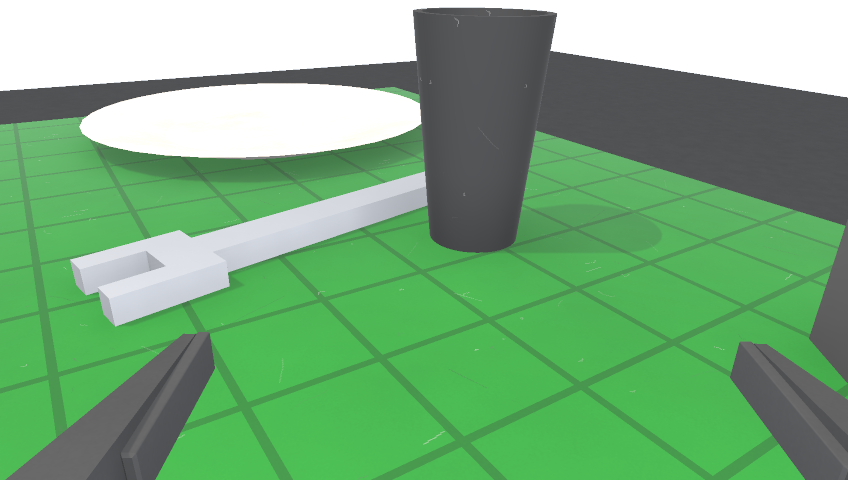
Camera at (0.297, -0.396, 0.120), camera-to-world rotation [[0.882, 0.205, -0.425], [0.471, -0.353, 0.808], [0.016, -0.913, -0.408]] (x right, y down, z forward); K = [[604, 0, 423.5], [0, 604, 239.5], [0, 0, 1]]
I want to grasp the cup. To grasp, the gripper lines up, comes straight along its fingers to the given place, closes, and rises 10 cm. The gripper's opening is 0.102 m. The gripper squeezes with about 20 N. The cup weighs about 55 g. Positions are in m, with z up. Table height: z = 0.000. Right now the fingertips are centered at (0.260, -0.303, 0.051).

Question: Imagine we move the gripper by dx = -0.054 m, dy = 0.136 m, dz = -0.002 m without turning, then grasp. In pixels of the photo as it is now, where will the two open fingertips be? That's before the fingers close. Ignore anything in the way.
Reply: (362, 153) and (607, 158)

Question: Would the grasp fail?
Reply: Yes.

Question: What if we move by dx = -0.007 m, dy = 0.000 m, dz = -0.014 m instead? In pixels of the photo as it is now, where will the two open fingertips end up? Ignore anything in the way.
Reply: (196, 394) and (681, 403)

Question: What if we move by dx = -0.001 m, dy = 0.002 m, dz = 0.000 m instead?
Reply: (219, 343) and (731, 352)

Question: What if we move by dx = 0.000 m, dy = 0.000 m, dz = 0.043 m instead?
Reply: (180, 132) and (791, 143)

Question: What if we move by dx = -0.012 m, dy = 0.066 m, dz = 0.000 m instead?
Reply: (351, 225) and (699, 231)

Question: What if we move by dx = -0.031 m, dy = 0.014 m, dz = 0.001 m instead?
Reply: (160, 281) and (594, 289)

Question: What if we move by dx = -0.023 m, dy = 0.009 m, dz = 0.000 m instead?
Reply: (169, 300) and (623, 308)

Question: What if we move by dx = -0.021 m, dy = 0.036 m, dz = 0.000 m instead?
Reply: (258, 256) and (651, 263)
